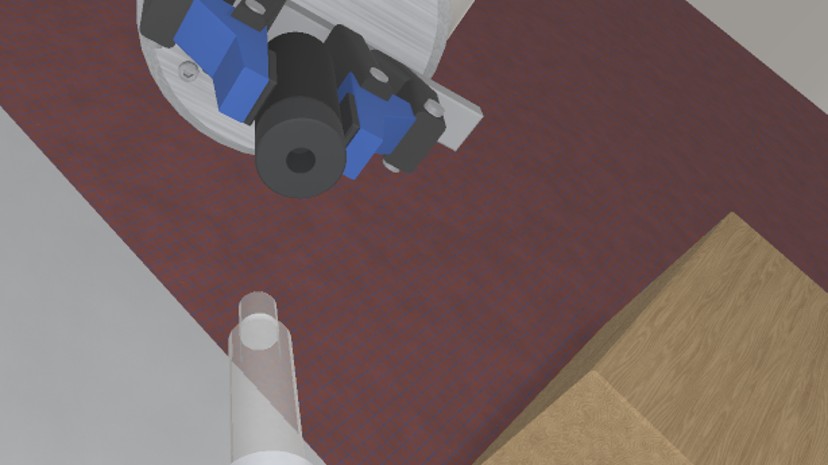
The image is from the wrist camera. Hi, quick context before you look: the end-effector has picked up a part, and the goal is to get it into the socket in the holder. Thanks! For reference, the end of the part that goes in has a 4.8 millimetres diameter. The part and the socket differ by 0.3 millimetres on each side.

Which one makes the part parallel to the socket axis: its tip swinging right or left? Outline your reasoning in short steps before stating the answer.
Tip at (257, 306)
20 mm back along its center line: (264, 411)
If it were straight, that would be at (257, 420)
The difference has a component of 7.7 px right
At about 9.08 px/mm, that's 7.7 / 9.08 = 0.8 mm
Its back end leans asin(0.8 / 20) = 2° that way, so its tip points left
Answer: right
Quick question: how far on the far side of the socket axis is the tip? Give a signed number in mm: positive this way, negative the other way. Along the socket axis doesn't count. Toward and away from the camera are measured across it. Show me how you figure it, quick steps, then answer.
Tip at (257, 306), socket at (300, 160)
Gap along the axis ≈ 57.6 mm
Pushed straight in, it lands at (258, 101)
Its miss has a component of 60.9 px to the near side
Scale that way ≈ 4.93 px/mm
Offset = 60.9 / 4.93 = 12.4 mm
Answer: -12.4
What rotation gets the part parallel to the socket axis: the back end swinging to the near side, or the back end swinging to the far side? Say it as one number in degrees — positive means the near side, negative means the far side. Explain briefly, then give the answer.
Tip at (257, 306)
20 mm back along its center line: (264, 411)
If it were straight, that would be at (257, 420)
The difference has a component of 8.7 px to the near side
At about 6.37 px/mm, that's 8.7 / 6.37 = 1.4 mm
Its back end leans asin(1.4 / 20) = 4° that way, so its tip points to the far side
Answer: -4
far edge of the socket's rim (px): (301, 173)
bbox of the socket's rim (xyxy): [286, 147, 315, 173]
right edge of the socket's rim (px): (315, 159)
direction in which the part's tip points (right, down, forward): [-0.04, -0.56, 0.83]
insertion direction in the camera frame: [0.00, -0.62, 0.78]
